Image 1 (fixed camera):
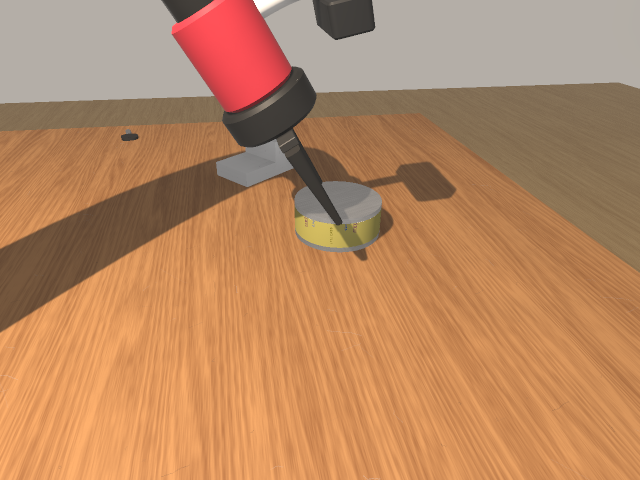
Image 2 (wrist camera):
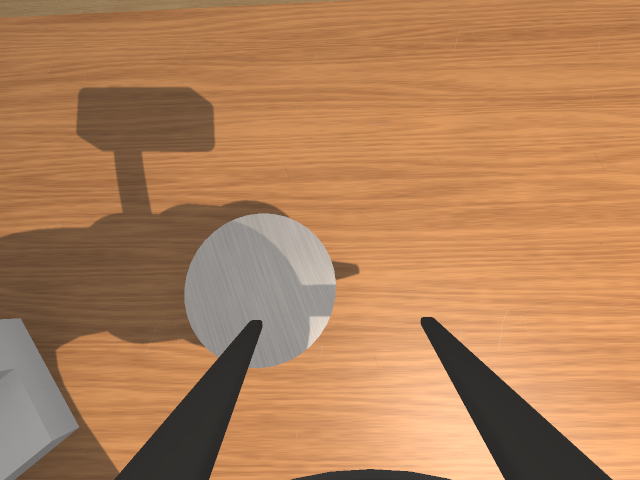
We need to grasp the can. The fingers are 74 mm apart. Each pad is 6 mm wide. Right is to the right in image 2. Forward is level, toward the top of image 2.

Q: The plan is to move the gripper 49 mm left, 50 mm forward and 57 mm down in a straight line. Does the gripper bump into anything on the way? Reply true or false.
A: true
